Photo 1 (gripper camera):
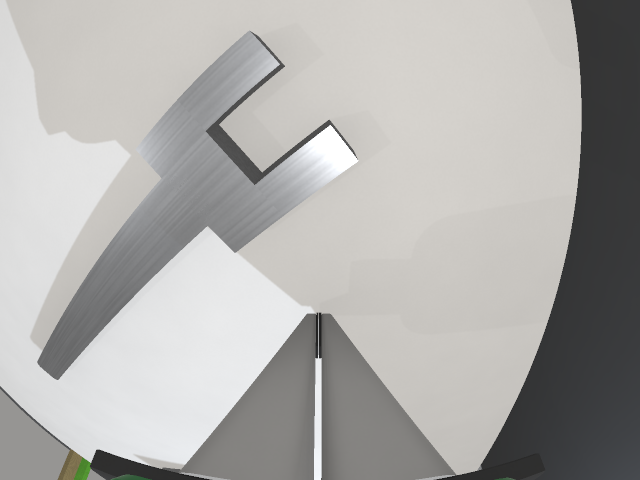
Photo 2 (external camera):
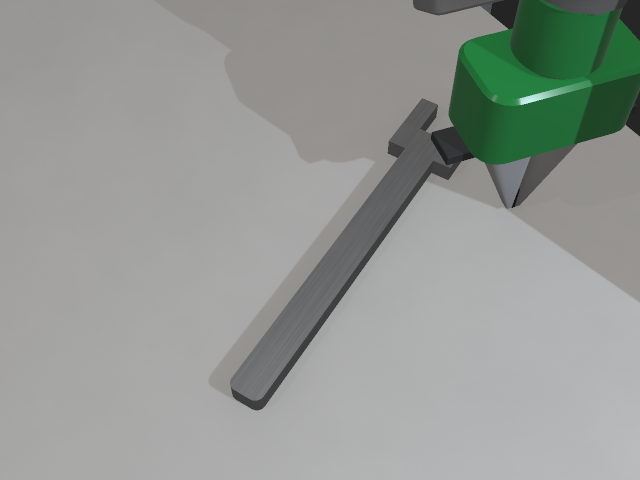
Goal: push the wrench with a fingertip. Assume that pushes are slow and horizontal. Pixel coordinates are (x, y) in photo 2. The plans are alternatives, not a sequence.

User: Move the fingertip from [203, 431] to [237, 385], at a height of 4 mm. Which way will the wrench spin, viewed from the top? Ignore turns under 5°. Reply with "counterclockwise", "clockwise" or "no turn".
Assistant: no turn

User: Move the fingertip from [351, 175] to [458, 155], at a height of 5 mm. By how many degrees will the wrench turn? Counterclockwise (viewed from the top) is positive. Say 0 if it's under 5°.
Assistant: -16

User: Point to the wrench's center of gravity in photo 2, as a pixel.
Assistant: [369, 227]

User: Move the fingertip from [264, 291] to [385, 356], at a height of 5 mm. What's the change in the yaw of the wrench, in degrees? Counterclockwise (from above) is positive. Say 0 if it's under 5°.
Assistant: 27

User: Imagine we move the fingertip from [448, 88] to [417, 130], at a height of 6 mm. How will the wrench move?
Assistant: It slides along with almost no turn.
